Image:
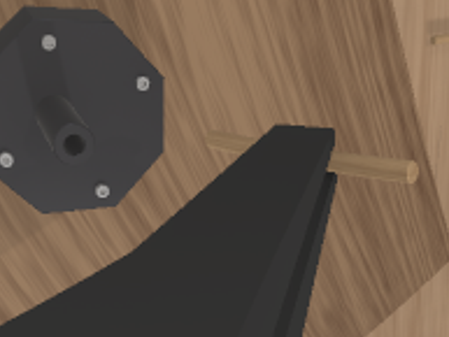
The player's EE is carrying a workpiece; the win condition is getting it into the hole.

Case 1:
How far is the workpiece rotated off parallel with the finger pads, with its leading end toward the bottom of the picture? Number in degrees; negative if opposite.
7.2
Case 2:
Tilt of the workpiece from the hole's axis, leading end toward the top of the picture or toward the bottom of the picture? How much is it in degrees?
6.7 degrees down
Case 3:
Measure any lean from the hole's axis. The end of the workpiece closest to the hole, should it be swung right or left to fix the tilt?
It should be swung right.
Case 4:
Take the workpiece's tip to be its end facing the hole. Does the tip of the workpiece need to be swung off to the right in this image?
Yes.
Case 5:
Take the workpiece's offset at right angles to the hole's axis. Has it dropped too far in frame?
No
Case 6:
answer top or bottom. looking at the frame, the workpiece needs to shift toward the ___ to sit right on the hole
bottom
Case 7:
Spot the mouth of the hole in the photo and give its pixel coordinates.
(74, 145)
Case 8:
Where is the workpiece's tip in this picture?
(211, 138)
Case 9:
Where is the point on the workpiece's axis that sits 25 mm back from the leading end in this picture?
(291, 154)
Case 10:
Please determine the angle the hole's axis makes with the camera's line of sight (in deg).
26.2
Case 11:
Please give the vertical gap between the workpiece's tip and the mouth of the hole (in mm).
27
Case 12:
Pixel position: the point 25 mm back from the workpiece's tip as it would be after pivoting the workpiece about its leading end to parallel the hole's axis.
(266, 179)
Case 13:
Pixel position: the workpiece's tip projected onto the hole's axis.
(105, 190)
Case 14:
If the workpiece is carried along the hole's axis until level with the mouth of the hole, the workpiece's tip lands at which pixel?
(167, 104)
